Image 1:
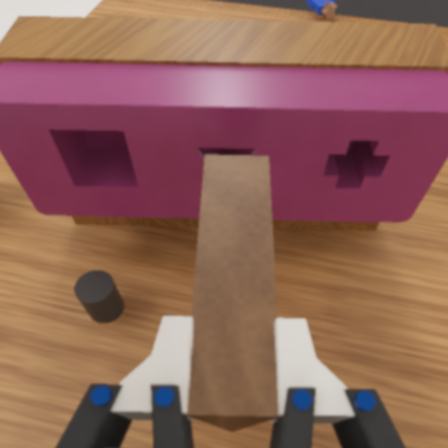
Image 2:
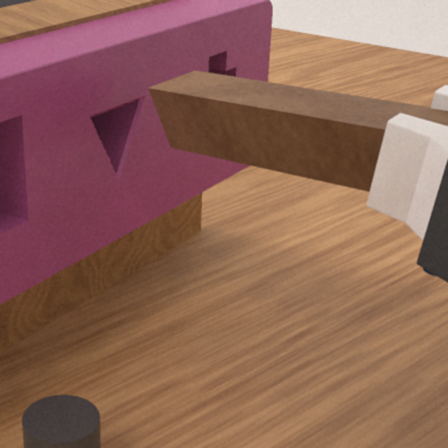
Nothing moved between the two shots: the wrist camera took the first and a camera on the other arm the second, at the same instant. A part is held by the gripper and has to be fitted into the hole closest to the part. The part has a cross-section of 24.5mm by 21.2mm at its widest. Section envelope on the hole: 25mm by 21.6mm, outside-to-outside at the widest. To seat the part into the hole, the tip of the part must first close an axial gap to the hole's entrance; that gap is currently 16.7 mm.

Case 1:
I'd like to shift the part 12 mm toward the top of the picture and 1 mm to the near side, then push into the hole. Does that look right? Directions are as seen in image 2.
No. That move goes the wrong way. Shift the part 12 mm toward the bottom of the picture and 1 mm to the near side. Then push it straight in.
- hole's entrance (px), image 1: x=226, y=163
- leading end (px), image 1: x=236, y=170
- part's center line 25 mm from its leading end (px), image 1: x=235, y=217
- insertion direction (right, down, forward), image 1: [0.02, -0.84, 0.54]
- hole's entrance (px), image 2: x=118, y=131
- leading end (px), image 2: x=171, y=102
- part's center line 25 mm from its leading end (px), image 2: x=245, y=116
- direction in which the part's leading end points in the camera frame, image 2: [-0.77, -0.26, 0.58]
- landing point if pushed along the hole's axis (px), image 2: x=126, y=94
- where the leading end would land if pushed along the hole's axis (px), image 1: x=236, y=143

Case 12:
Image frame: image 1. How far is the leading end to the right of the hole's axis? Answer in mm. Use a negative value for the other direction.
4

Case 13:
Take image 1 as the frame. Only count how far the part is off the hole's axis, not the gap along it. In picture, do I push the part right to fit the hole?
No
